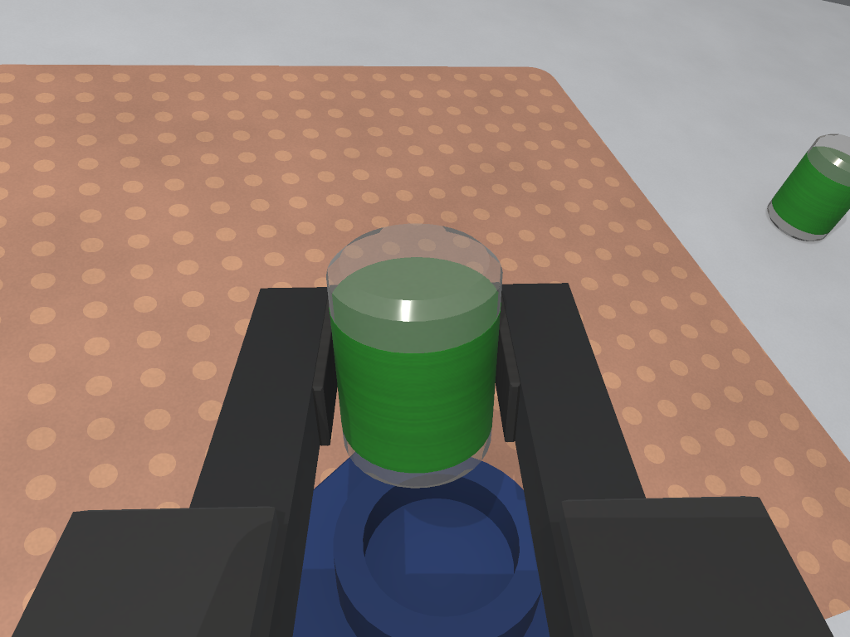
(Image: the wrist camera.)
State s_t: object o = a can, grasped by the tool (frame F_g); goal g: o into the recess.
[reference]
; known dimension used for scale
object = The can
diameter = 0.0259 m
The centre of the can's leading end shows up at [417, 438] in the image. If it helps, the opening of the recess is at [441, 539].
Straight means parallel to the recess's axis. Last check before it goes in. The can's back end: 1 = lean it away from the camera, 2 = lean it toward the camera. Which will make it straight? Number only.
2
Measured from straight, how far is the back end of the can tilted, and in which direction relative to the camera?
6°, away from the camera
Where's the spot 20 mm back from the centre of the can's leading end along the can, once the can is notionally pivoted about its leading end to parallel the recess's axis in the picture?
[420, 358]
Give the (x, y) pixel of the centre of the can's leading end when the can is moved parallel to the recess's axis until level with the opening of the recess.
[413, 535]
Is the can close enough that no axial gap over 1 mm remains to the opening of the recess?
No
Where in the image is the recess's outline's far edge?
[444, 474]
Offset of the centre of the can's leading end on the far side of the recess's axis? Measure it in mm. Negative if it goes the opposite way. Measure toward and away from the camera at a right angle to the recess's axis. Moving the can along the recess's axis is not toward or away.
0.3
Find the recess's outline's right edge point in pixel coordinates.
[519, 544]
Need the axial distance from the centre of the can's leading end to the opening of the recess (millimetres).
32.2
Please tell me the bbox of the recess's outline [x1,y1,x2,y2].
[363, 474, 519, 616]
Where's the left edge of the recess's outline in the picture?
[363, 533]
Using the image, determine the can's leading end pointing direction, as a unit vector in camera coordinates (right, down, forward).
[0.01, 0.81, 0.58]
